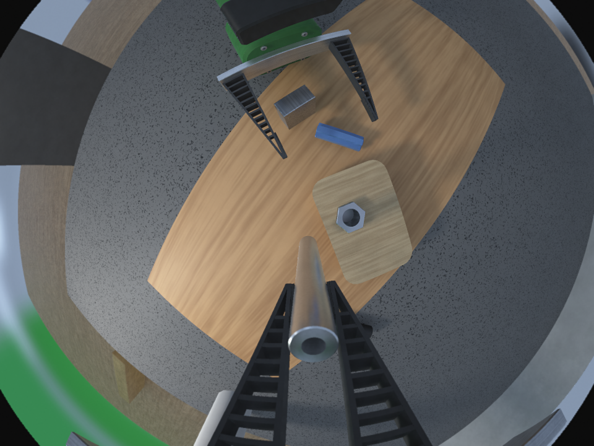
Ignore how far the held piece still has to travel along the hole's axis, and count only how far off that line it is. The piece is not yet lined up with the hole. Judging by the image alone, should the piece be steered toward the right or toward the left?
Toward the right
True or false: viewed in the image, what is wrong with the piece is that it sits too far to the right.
False
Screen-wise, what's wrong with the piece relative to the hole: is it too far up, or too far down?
It's too far down on the screen.
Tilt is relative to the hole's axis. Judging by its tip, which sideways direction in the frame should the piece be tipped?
Right
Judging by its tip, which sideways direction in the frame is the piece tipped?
Left
